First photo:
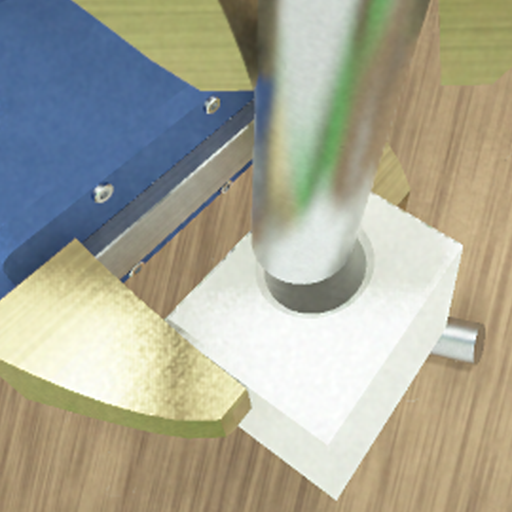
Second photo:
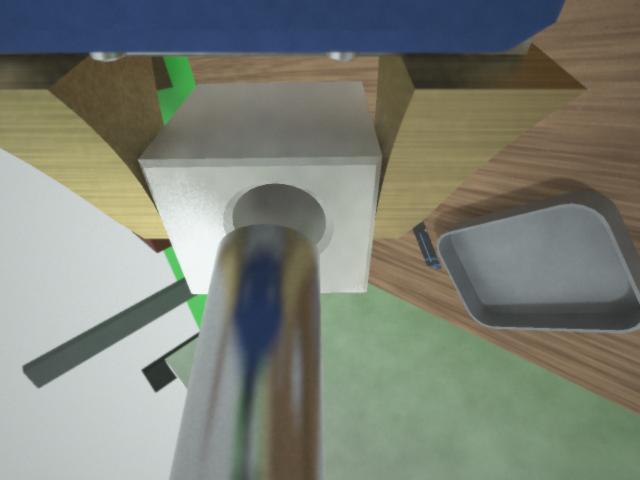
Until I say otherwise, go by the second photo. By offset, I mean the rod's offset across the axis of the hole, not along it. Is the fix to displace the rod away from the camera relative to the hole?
Yes
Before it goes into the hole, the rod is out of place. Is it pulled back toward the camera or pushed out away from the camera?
Pulled back
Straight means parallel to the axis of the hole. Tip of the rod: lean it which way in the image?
Right
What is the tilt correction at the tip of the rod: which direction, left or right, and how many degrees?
Right, 3°
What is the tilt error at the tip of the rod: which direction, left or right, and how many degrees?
Left, 3°
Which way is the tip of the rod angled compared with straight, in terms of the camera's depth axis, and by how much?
Toward the camera, 9°
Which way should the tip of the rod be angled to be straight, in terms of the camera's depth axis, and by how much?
Away from the camera, 9°
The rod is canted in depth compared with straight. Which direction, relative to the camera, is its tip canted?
Toward the camera
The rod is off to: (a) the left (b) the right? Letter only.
a
